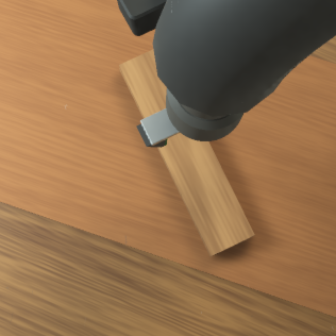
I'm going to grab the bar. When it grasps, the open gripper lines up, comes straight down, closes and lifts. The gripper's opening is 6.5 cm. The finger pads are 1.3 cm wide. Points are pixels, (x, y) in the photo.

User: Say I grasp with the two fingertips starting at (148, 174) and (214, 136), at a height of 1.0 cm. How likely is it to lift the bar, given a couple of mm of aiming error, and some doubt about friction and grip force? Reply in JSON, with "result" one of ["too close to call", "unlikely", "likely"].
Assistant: {"result": "likely"}
